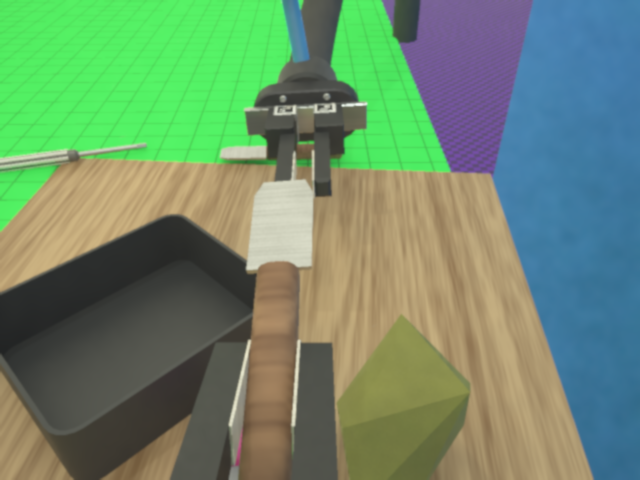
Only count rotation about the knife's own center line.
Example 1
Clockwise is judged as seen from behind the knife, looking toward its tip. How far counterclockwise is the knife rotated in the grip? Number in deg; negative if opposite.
6
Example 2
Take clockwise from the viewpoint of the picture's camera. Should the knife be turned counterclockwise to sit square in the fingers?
No
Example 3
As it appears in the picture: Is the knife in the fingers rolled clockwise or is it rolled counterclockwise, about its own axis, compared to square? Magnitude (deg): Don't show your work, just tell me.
6° counterclockwise
